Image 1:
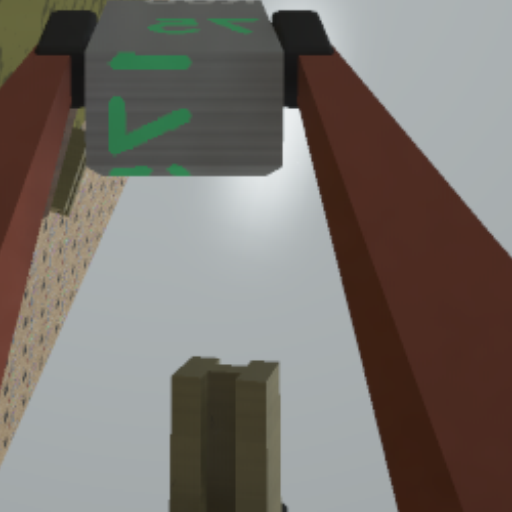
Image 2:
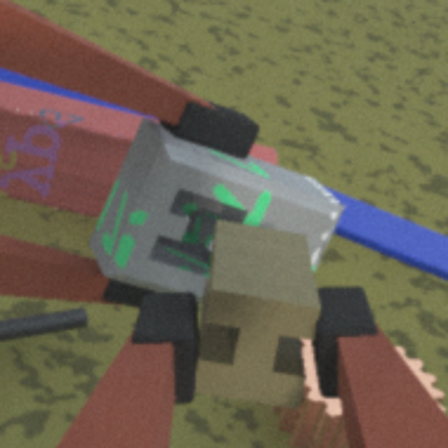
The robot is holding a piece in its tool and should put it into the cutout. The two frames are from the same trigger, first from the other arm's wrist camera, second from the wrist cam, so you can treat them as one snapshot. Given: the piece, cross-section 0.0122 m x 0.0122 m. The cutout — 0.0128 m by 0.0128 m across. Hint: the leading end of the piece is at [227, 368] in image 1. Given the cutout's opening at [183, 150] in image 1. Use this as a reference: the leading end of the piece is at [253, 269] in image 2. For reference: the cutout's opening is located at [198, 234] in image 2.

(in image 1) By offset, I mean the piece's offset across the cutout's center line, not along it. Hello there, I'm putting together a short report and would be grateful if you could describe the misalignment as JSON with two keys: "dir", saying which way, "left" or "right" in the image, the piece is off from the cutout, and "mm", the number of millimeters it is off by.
{"dir": "right", "mm": 5.9}
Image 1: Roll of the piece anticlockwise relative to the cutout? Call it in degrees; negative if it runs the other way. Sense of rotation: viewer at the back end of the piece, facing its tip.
13.4
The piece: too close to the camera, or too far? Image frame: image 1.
Too close
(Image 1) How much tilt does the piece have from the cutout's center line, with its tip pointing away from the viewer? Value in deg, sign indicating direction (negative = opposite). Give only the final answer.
18.7
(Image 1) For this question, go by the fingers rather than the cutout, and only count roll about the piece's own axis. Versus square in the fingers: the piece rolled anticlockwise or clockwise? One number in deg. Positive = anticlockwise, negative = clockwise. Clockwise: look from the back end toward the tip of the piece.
-12.3
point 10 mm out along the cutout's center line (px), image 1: [183, 223]
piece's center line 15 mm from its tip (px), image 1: [227, 495]
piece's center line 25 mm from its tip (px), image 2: [255, 335]
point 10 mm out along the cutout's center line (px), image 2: [215, 259]
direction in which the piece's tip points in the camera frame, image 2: [-0.04, -0.21, 0.98]
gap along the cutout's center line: 28.6 mm
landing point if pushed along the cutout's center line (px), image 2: [198, 198]
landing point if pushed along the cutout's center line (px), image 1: [228, 157]
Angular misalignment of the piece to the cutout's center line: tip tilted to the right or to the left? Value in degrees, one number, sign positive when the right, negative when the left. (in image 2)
17.2
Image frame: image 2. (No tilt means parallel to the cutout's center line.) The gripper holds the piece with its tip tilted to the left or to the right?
The tip is tilted to the right.
